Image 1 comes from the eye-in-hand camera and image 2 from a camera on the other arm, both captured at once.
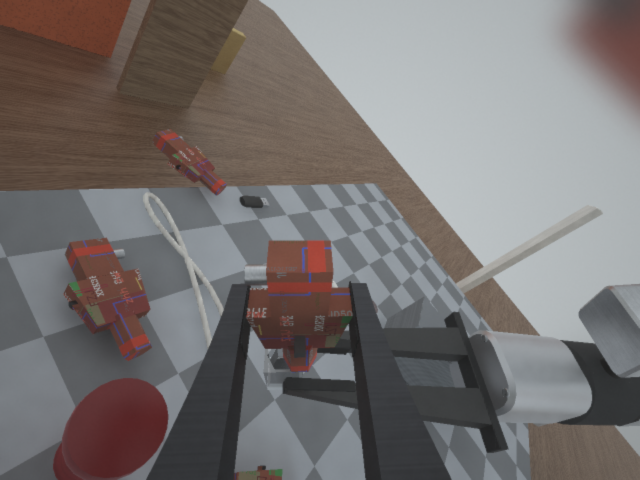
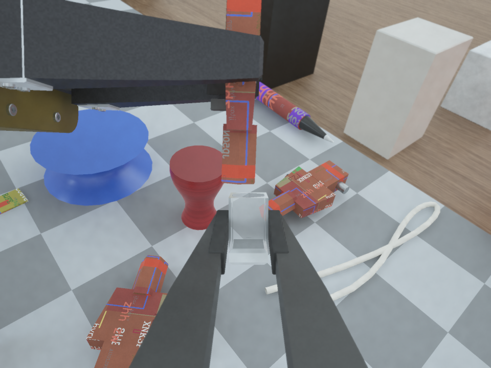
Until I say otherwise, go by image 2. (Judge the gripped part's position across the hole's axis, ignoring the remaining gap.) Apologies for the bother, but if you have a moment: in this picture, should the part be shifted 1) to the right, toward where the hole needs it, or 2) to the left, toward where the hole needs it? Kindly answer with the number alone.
1
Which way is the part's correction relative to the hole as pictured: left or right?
Right
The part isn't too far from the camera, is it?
No, it isn't.
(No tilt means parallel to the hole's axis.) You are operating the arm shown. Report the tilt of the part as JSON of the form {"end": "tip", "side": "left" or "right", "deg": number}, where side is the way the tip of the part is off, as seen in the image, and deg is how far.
{"end": "tip", "side": "left", "deg": 2}
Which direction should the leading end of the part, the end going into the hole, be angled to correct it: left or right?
right
